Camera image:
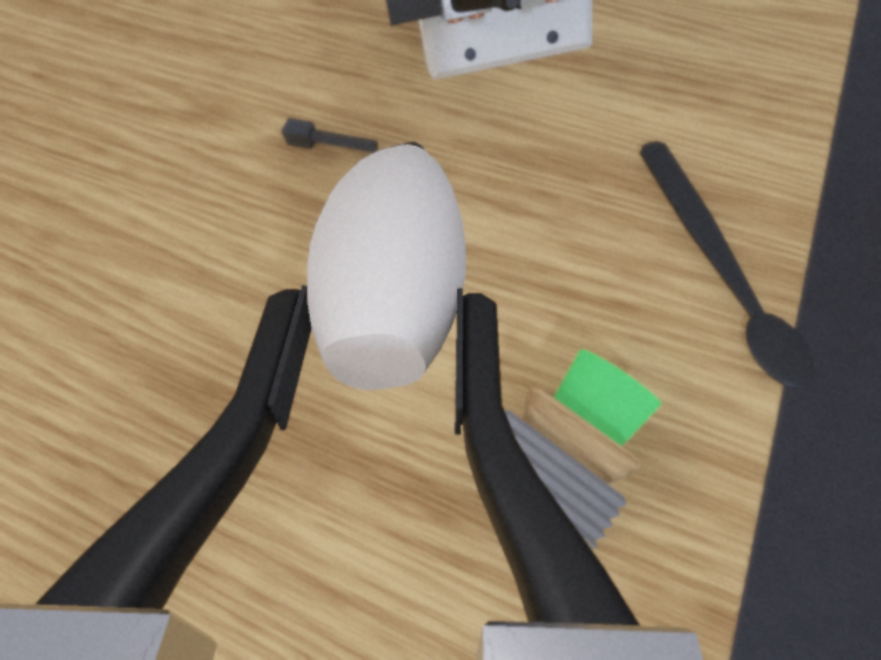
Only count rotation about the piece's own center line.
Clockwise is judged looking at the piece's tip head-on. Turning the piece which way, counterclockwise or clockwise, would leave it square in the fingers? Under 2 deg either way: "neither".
Counterclockwise
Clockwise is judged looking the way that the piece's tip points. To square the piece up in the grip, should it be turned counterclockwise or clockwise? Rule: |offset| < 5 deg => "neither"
Clockwise
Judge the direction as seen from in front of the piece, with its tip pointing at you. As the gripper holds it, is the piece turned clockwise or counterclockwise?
Clockwise
